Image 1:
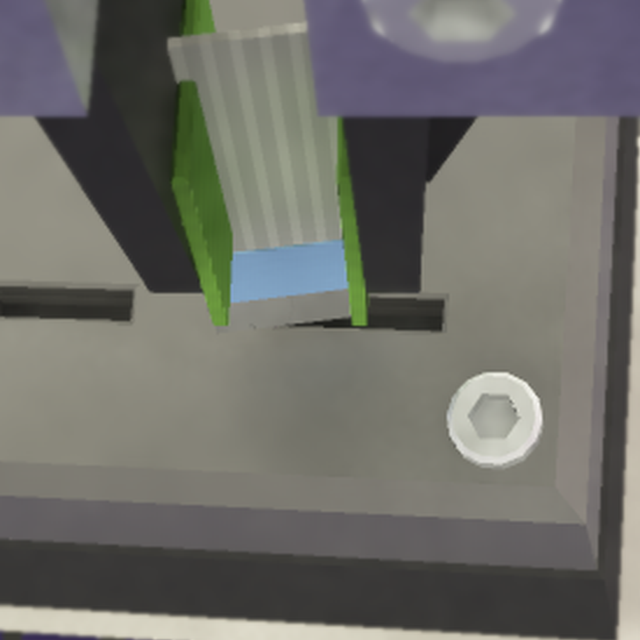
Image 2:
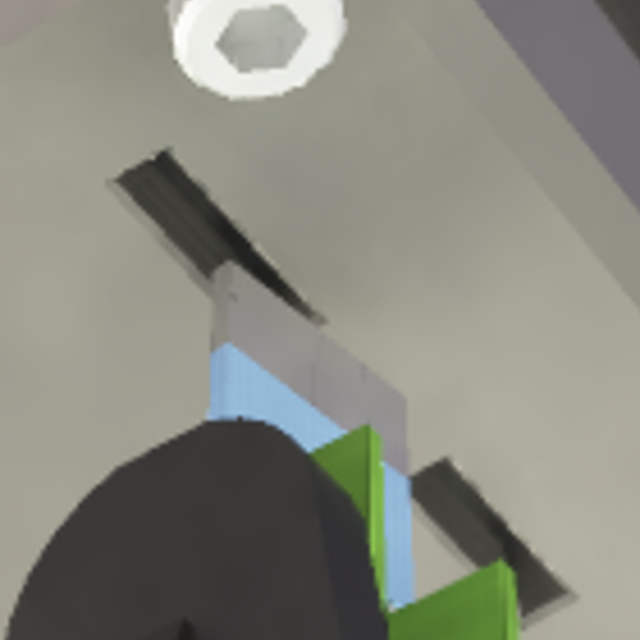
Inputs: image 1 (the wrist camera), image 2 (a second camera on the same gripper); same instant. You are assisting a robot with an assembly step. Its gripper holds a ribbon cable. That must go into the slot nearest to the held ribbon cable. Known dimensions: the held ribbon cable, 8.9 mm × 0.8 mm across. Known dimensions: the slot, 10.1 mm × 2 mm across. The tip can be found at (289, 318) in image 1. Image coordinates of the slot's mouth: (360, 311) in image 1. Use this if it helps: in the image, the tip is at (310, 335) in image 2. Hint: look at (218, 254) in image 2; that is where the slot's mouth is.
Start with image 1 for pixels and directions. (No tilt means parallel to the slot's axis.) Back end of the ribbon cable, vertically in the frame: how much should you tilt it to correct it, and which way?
7°, down
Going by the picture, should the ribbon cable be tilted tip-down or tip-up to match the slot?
tip-up
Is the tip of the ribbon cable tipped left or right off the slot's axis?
Left
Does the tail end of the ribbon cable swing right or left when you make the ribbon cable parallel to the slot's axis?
Left
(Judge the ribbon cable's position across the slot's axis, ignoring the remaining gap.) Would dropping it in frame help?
No
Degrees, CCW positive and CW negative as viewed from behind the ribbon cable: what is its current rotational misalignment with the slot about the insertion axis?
12°
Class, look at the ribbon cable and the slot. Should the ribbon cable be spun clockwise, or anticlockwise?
clockwise
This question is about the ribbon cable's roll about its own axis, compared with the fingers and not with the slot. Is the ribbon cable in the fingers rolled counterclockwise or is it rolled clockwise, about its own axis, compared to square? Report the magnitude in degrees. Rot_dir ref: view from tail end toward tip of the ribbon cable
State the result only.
8 deg counterclockwise
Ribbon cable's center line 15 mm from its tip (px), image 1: (266, 199)
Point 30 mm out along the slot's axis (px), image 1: (242, 105)
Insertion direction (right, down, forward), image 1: [0.13, 0.26, 0.96]
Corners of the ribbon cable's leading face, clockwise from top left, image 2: (213, 271), (230, 259), (405, 396), (388, 408)
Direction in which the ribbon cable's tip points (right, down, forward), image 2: [0.00, -0.56, 0.83]
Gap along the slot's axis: 1 mm
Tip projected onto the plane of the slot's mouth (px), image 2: (303, 304)
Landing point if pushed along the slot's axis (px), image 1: (294, 325)
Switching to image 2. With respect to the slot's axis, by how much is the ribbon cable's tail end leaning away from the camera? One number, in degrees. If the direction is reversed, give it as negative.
-4
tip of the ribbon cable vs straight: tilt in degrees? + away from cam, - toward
+4°
